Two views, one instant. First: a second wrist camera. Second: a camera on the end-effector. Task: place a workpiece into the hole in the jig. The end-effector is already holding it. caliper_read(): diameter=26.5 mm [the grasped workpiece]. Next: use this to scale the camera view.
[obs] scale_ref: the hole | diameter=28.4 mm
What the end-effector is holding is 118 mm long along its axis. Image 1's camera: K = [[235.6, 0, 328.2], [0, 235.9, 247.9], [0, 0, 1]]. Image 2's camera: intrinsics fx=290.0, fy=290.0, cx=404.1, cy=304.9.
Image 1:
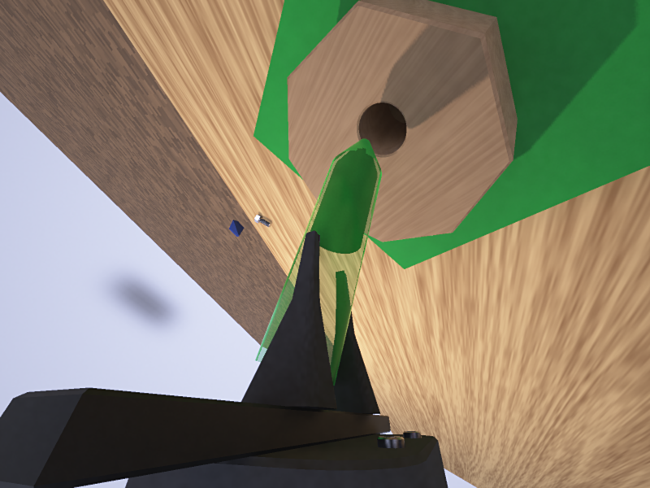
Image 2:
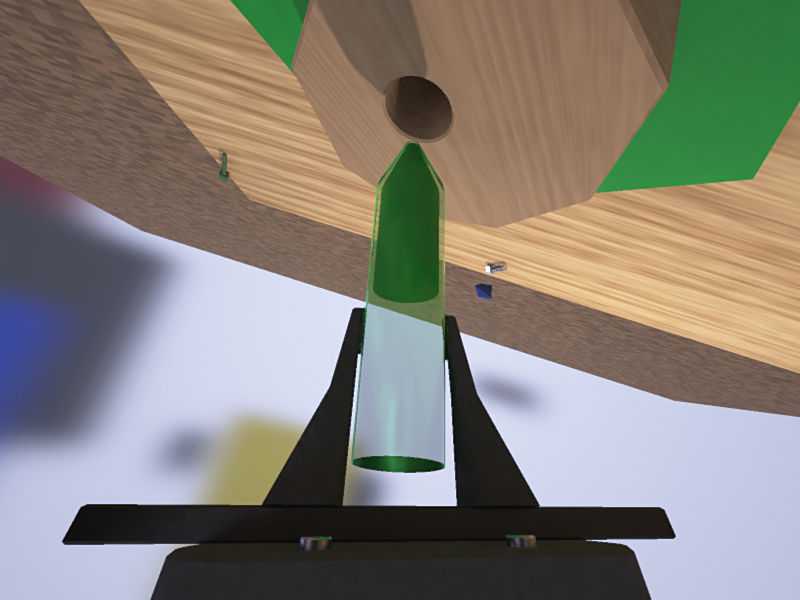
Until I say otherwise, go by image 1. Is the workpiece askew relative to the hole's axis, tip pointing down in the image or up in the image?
Up
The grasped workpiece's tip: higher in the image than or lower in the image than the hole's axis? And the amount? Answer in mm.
4 mm lower
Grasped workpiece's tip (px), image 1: [364, 144]
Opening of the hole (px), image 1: [381, 131]
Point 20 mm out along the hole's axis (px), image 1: [367, 146]
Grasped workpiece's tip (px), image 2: [412, 147]
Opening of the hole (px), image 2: [417, 113]
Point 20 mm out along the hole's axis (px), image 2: [402, 153]
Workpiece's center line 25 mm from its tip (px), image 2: [410, 195]
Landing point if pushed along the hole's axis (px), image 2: [419, 126]
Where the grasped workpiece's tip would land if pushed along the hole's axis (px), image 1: [371, 136]
